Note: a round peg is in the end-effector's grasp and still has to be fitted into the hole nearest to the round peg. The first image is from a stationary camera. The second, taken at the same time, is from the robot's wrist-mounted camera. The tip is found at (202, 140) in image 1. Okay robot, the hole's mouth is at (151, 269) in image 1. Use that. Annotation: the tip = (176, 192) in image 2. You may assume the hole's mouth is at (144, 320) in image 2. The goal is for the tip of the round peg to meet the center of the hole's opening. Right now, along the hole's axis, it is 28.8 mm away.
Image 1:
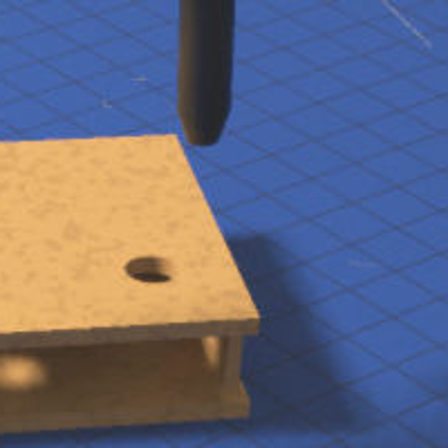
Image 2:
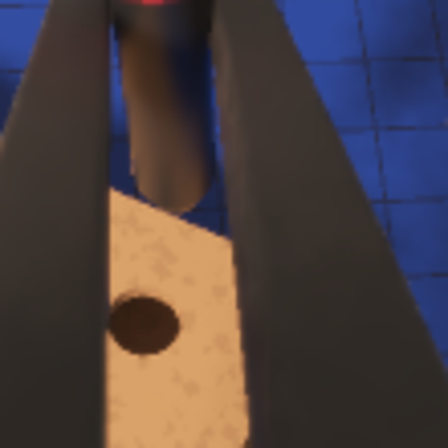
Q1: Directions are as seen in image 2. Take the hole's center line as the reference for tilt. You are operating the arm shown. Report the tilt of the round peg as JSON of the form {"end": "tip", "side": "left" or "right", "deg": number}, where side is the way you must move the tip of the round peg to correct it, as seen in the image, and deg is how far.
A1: {"end": "tip", "side": "left", "deg": 4}

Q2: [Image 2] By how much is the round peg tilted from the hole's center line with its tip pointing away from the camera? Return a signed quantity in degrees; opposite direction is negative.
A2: 1

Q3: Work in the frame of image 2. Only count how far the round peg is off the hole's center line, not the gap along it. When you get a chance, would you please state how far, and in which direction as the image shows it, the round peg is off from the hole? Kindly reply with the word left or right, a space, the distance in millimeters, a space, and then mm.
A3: right 3.5 mm

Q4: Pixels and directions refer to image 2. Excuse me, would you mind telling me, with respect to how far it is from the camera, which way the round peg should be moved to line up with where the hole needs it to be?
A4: Nearer the camera

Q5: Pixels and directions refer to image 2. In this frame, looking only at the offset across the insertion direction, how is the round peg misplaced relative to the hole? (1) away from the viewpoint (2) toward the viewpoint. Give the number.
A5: 1
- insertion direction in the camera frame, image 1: [-0.03, 0.74, 0.67]
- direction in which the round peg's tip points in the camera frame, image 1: [0.01, 0.78, 0.63]
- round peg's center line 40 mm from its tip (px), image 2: (162, 34)
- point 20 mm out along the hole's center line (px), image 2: (146, 267)
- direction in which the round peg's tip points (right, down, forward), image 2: [0.09, 0.54, 0.84]
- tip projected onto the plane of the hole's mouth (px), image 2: (169, 276)
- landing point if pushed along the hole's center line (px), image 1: (191, 268)
